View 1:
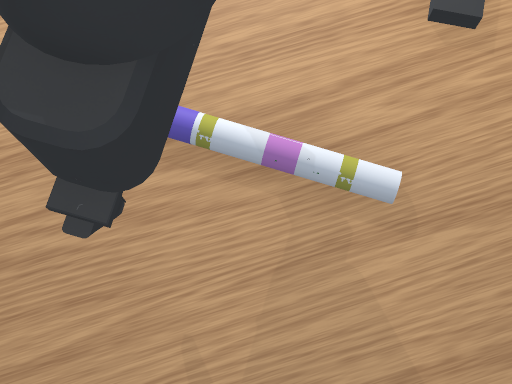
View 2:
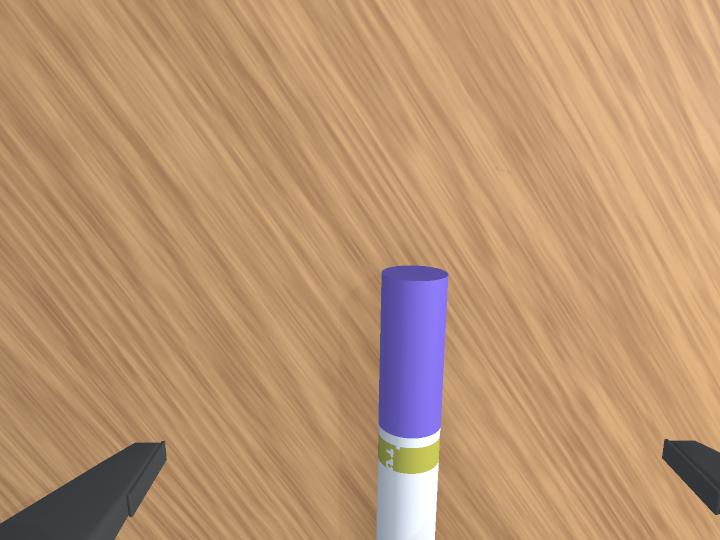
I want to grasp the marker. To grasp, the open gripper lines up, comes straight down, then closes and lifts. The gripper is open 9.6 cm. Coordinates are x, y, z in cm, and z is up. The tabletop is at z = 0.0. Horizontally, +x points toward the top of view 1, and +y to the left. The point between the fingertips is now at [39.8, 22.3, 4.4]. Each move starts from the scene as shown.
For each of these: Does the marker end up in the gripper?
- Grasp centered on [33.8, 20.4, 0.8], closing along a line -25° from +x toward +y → No
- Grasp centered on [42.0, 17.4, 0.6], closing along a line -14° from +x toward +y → Yes
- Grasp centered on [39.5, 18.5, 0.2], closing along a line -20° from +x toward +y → Yes
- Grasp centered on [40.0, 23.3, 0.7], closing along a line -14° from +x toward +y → Yes
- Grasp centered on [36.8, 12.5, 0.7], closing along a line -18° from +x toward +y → Yes
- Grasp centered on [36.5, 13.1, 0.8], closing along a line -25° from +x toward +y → Yes
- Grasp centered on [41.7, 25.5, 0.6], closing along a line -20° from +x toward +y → No
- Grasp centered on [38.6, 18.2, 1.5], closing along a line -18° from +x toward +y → No
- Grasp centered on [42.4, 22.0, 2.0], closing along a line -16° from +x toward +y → No
